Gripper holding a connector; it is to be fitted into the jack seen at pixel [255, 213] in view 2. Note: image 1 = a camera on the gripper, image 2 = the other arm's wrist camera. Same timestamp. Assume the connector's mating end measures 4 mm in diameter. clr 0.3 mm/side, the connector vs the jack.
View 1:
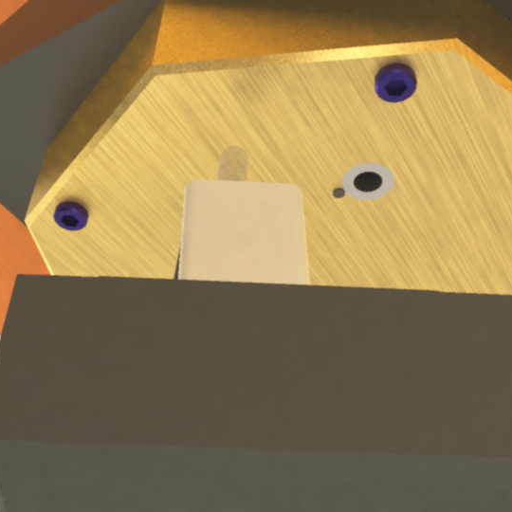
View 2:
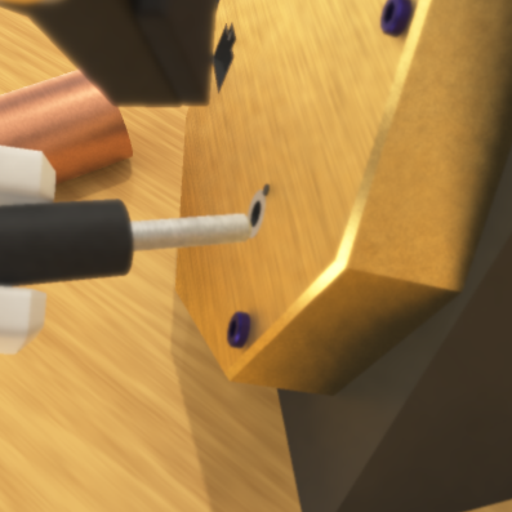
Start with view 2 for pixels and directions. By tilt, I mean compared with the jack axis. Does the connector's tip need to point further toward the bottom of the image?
Yes

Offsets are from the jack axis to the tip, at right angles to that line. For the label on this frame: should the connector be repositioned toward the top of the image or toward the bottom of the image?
Top

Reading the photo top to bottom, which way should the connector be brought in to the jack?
Toward the top

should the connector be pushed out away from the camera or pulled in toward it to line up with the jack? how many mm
pushed out away from the camera, 24 mm

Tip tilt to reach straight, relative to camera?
7° toward the camera.

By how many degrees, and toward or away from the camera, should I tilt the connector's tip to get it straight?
7 degrees, toward the camera.
